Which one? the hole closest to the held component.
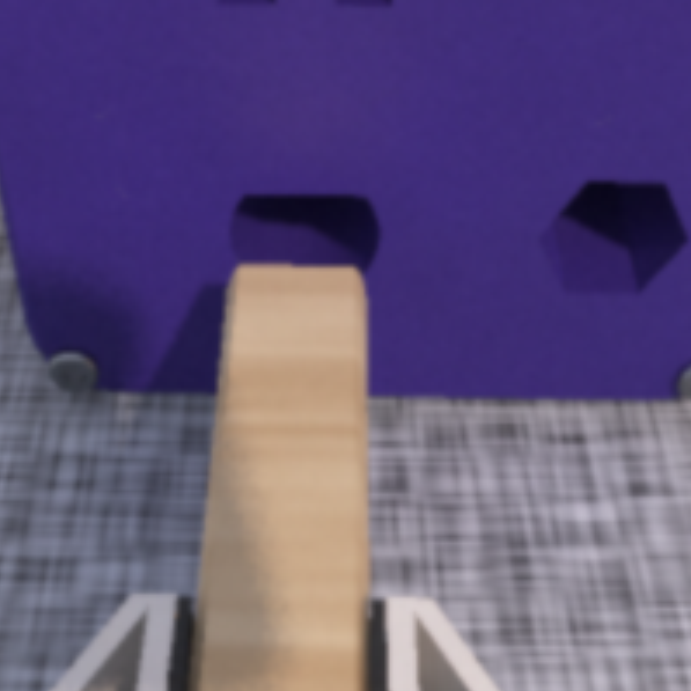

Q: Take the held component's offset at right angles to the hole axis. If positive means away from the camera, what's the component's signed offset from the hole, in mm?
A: +0.7 mm

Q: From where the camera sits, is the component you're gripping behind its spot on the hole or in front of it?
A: Behind
